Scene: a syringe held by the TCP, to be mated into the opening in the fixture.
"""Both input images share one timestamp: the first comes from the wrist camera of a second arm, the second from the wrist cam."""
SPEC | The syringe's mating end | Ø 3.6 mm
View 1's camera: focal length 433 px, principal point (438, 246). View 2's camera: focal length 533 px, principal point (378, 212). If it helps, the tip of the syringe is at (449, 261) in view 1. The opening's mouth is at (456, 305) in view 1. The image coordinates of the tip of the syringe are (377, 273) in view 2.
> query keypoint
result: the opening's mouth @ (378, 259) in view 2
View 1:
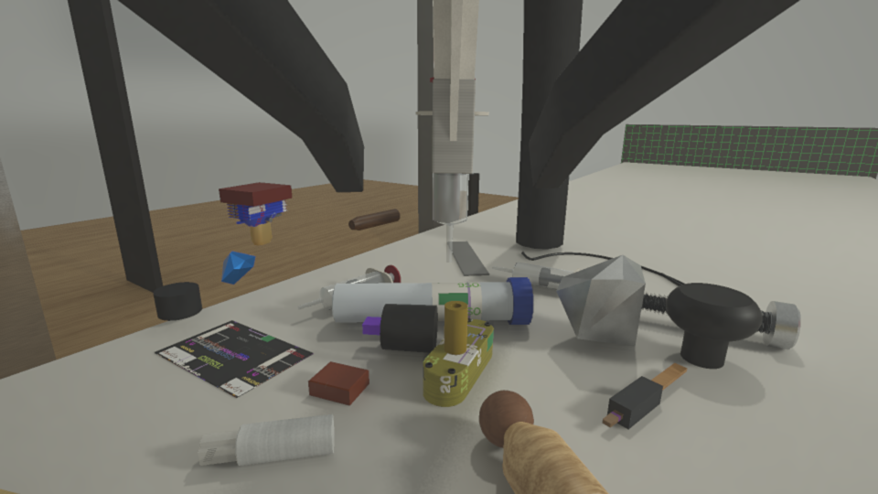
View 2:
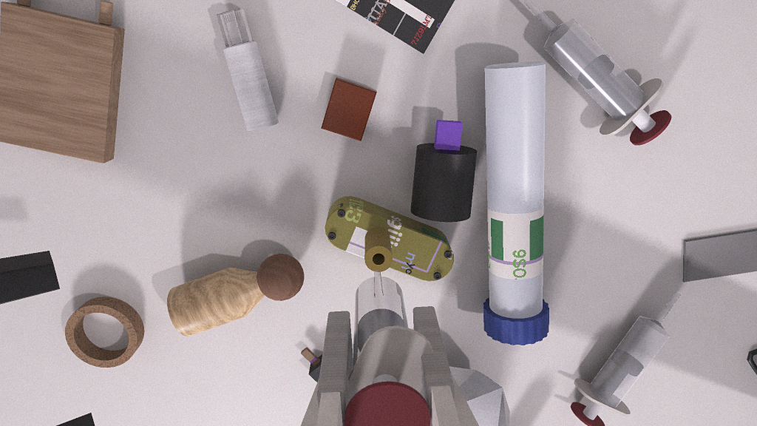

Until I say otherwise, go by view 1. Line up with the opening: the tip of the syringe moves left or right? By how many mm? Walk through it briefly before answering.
Tip at (449, 261), opening at (456, 305)
Gap along the axis ≈ 25.7 mm
Pushed straight in, it lands at (448, 306)
Its miss has a component of 7.9 px left
Scale that way ≈ 1.82 px/mm
Offset = 7.9 / 1.82 = 4.3 mm
So: Right, 4.3 mm
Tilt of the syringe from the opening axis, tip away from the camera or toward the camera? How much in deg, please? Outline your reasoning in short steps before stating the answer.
If it were straight, the syringe would be seen about 71° from end-on
It's seen about 72° from end-on
Its rear end leans 72 - 71 = 1° away from the camera, so its tip points toward the camera
So: Toward, 1 degree
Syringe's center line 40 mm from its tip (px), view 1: (450, 186)
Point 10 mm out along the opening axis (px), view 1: (456, 288)
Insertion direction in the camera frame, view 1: [-0.01, 0.96, 0.29]
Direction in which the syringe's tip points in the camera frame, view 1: [-0.01, 0.96, 0.28]
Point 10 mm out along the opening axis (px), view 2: (379, 267)
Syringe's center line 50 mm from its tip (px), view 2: (381, 336)
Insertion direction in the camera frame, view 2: [-0.02, -0.30, 0.95]
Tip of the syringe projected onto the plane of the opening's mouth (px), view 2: (376, 250)
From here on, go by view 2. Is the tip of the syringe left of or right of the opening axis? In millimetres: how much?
Left, 0.9 mm
